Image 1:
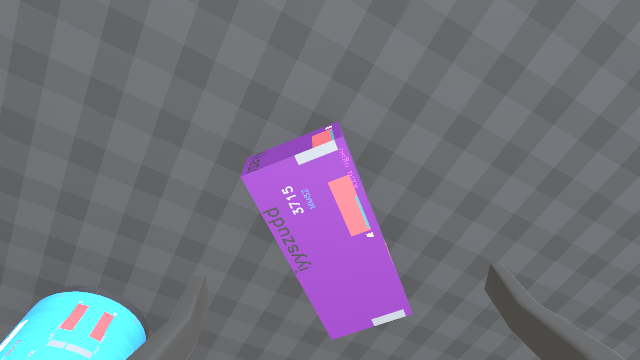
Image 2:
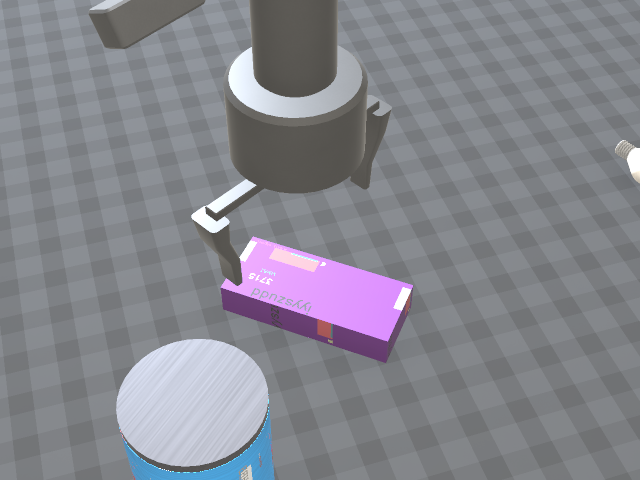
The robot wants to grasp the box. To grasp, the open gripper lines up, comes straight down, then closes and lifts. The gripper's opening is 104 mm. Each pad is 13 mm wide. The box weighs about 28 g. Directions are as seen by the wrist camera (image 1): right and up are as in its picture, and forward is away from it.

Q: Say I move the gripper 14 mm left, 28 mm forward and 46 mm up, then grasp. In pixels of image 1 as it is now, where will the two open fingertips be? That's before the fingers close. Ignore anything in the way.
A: (194, 167) and (427, 160)

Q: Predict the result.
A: It's held firmly, and lifts cleanly.
